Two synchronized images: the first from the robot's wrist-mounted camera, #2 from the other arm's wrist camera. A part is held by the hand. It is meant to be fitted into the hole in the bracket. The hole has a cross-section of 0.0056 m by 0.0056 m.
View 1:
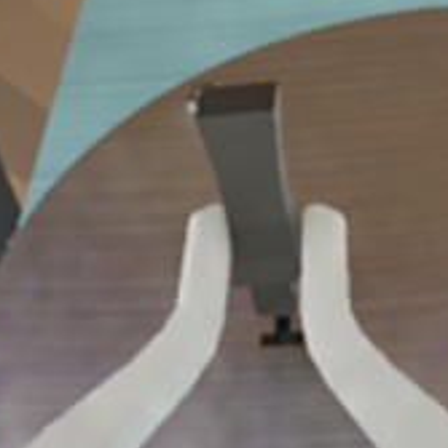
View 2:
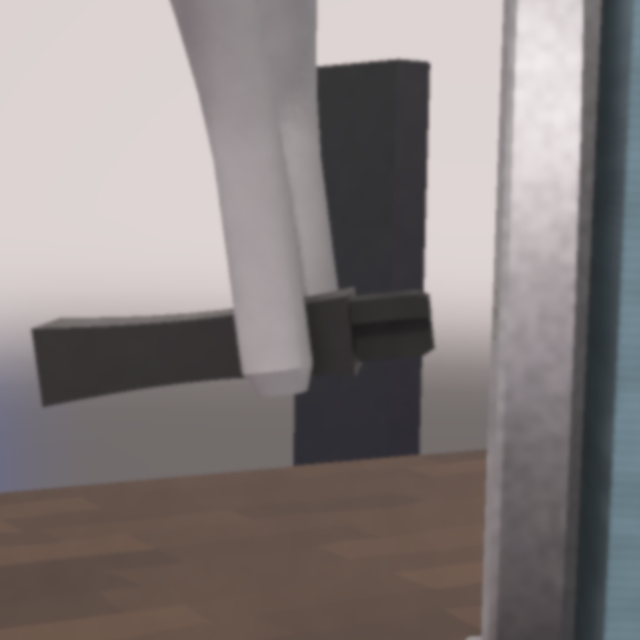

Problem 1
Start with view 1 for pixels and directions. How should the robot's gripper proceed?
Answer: Swing the part's tail end 8° toward the viewer, pivoting on its tip. Then push it straight in.
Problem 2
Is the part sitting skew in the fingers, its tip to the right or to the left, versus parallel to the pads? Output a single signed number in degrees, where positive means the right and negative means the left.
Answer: 7
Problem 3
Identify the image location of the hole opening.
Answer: (283, 329)
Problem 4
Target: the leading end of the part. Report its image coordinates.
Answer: (279, 304)
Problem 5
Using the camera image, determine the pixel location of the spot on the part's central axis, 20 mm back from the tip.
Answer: (252, 177)
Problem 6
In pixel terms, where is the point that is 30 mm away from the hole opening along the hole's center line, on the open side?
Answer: (246, 160)
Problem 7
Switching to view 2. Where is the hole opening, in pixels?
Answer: (495, 324)
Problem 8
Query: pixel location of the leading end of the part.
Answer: (432, 322)
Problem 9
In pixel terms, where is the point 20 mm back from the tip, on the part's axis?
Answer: (183, 347)
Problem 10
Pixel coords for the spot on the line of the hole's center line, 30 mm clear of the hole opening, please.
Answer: (120, 312)
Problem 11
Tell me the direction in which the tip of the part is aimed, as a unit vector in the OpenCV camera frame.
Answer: [0.99, -0.10, -0.02]
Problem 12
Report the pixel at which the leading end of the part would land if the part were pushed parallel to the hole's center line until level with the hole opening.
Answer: (495, 324)
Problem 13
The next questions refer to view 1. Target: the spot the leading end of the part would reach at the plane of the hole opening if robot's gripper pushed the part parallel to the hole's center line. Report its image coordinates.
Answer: (284, 329)
